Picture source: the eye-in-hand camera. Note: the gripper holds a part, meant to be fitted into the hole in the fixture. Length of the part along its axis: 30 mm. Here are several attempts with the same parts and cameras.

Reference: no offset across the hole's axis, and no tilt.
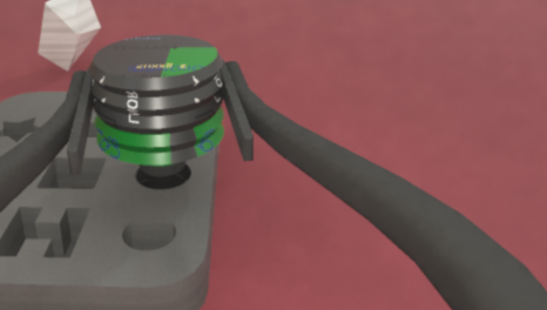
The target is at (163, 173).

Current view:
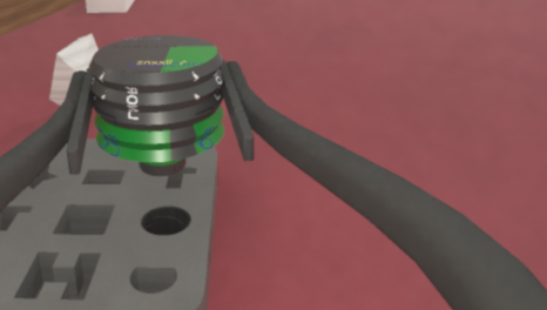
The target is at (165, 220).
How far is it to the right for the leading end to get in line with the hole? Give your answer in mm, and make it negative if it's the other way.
-0.1
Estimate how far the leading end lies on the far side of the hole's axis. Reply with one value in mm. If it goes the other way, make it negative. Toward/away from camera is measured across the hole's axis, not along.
-11.2
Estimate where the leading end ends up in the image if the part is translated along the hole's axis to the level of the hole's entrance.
(167, 244)
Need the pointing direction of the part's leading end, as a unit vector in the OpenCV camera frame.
[0.04, 0.94, 0.33]
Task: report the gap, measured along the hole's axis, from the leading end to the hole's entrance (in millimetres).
24.1

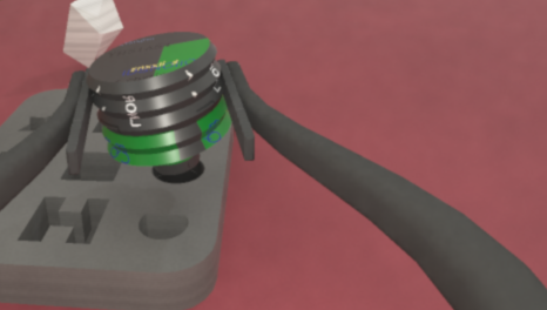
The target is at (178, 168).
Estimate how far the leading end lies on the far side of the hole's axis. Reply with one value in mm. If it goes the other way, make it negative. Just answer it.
-8.1
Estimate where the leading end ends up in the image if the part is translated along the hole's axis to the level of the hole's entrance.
(178, 185)
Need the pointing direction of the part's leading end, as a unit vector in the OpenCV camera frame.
[0.21, 0.91, 0.37]
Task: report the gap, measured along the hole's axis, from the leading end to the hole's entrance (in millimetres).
7.1

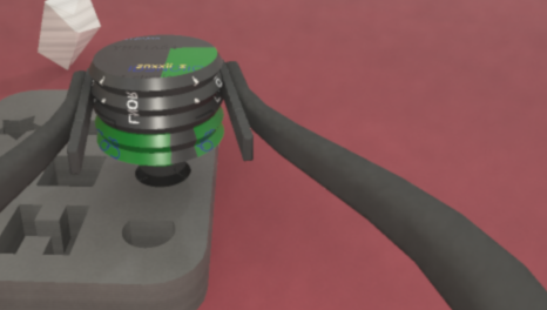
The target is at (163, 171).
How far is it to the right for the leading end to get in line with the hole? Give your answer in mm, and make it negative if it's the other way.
-0.1
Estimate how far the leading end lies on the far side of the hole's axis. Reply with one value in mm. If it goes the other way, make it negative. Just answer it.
-0.1
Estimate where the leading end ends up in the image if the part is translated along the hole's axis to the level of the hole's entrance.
(163, 171)
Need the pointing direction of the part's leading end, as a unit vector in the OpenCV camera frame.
[0.04, 0.93, 0.37]
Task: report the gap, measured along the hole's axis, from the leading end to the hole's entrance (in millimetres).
2.1

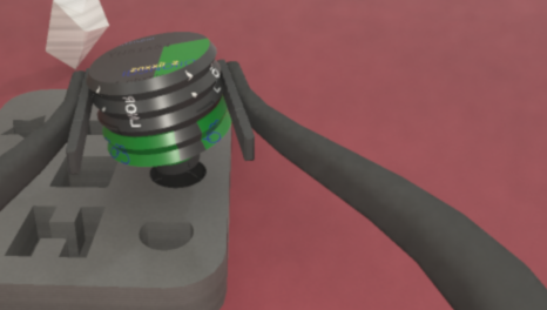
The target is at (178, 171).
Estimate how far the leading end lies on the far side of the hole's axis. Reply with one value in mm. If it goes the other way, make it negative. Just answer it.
2.4
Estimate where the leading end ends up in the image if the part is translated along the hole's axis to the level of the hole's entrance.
(178, 166)
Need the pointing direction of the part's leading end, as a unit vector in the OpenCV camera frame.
[0.21, 0.90, 0.38]
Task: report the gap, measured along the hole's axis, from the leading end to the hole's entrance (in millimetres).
1.5

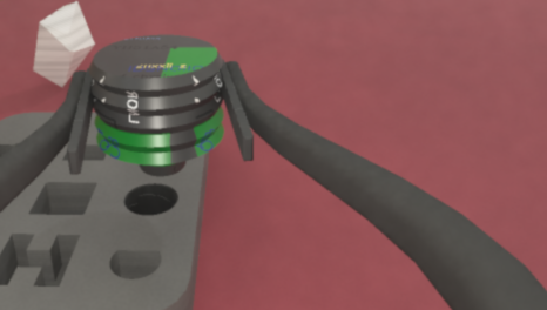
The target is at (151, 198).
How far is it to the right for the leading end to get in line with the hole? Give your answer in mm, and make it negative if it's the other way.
-3.7
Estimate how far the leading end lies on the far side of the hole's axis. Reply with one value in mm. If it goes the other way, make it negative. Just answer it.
-2.3
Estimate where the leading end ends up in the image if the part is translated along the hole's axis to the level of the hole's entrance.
(165, 202)
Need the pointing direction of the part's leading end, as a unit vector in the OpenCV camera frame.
[0.03, 0.93, 0.37]
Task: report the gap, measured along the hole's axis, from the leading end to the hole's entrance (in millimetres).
11.7

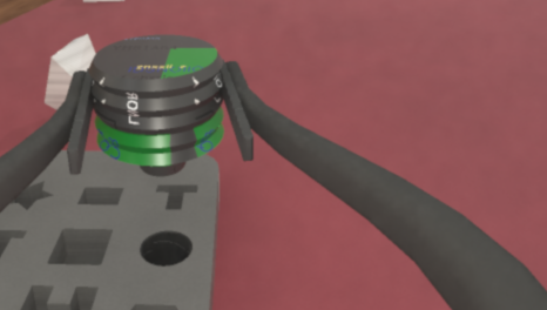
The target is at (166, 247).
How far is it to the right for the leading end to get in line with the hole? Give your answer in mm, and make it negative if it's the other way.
-0.6
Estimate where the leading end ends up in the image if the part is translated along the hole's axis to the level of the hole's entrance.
(168, 247)
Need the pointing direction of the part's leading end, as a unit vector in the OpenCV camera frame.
[0.03, 0.93, 0.38]
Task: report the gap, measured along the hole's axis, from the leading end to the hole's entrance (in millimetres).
26.4

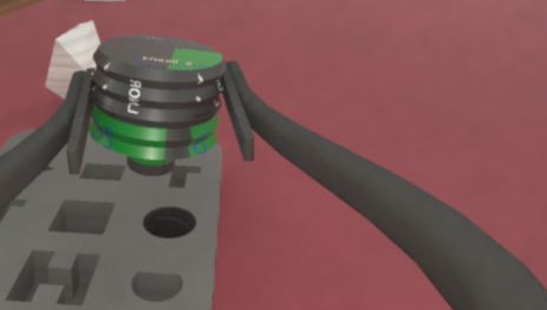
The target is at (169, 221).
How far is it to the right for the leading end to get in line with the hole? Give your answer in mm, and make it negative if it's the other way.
5.0
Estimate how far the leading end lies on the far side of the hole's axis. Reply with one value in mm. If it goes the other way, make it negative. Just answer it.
-3.1
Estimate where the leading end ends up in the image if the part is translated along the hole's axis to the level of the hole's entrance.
(150, 228)
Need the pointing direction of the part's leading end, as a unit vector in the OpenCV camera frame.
[-0.11, 0.95, 0.29]
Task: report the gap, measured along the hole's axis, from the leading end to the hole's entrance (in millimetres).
19.1
